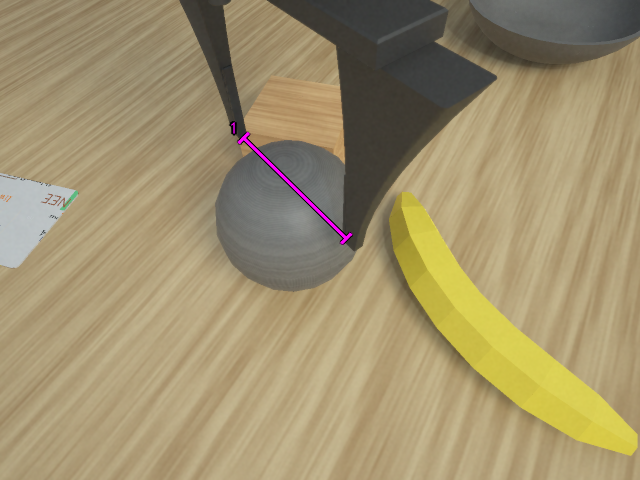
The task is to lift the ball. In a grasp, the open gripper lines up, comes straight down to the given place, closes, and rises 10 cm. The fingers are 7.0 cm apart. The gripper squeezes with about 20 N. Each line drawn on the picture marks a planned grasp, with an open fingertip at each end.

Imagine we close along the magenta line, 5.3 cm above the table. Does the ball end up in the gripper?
No
